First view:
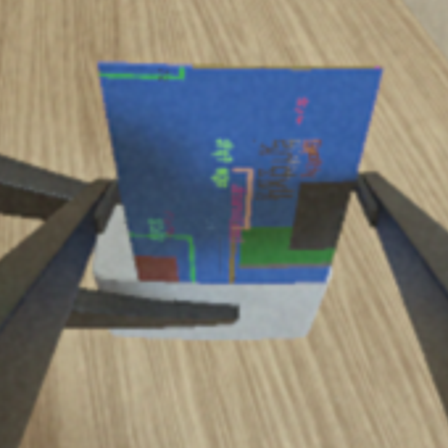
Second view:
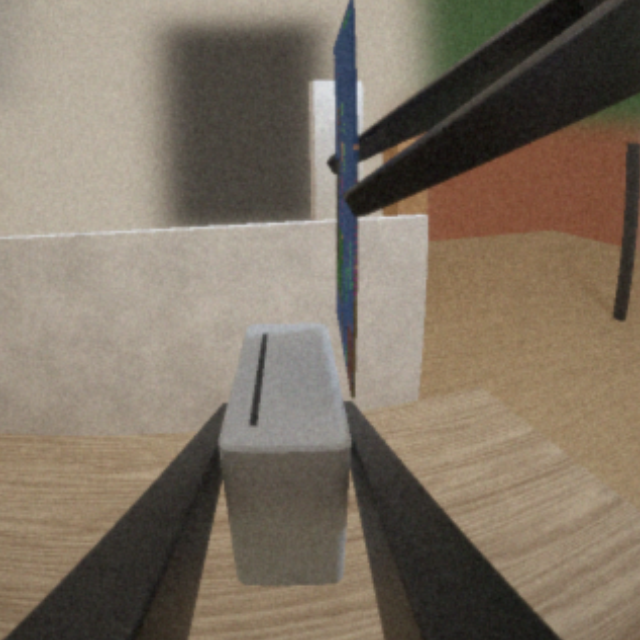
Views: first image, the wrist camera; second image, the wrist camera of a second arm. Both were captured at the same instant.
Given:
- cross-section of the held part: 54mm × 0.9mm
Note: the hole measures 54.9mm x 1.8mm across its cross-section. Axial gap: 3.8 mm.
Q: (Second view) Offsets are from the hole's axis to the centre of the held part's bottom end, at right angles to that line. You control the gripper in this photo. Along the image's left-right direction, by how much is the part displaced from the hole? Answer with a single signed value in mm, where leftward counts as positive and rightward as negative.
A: -23 mm
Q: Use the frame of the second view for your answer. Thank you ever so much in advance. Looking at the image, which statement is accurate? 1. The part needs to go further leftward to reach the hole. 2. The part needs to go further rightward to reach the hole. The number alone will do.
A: 1
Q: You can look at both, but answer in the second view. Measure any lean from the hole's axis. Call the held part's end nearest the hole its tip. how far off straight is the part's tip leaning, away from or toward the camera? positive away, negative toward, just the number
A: +2°
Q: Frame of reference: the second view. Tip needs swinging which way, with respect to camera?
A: Toward the camera.
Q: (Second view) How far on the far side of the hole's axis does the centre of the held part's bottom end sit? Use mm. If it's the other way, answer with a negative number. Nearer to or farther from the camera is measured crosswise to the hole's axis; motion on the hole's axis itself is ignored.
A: 6
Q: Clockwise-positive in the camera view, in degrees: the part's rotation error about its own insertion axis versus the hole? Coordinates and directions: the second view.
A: 2°
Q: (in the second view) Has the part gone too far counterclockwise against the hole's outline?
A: No
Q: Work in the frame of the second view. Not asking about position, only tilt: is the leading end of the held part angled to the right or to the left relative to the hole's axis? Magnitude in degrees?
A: 0°
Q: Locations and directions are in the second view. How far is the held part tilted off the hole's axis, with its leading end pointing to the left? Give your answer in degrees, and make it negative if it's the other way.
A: 0
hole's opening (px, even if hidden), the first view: [211, 225]
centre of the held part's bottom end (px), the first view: [232, 283]
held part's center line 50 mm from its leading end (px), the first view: [236, 183]
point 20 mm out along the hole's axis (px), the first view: [213, 188]
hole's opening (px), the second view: [260, 370]
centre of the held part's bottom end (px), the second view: [343, 347]
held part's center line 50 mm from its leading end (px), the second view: [344, 166]
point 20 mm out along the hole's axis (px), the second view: [257, 301]
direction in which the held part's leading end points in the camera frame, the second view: [0.02, 0.98, 0.17]
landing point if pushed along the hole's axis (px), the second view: [343, 359]
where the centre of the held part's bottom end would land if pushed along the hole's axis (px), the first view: [231, 289]
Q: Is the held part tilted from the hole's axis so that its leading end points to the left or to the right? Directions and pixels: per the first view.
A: right
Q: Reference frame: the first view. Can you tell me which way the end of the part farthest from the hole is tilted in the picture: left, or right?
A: Left
